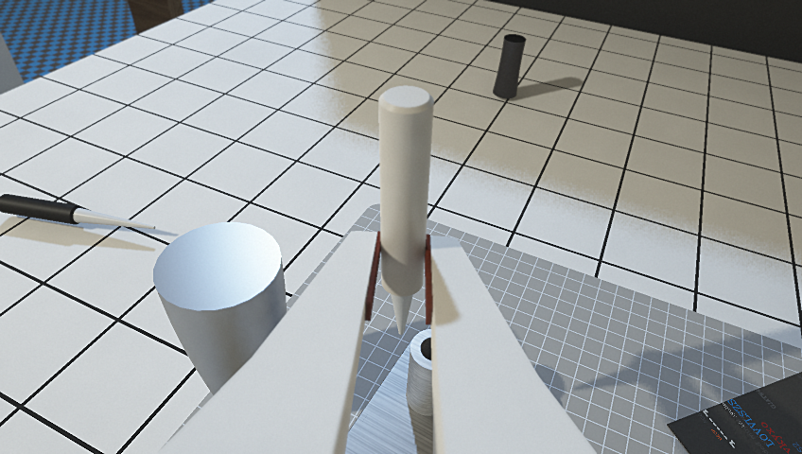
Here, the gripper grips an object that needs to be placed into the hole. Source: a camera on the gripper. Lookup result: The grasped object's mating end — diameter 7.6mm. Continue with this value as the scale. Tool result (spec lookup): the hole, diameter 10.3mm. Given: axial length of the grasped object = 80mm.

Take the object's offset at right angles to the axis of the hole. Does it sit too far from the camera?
No.
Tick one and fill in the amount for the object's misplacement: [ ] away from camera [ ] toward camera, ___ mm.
Toward camera, 9.6 mm
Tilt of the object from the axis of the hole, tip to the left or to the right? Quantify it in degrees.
right, 2°
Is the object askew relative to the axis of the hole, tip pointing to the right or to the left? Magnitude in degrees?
right, 2°
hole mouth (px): [434, 348]
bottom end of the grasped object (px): [401, 332]
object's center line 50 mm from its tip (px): [404, 205]
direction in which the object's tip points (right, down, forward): [-0.01, 0.76, 0.65]
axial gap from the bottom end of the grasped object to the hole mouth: 19.5 mm
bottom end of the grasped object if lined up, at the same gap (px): [440, 312]
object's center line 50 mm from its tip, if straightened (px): [410, 208]
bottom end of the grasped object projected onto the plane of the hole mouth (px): [398, 368]
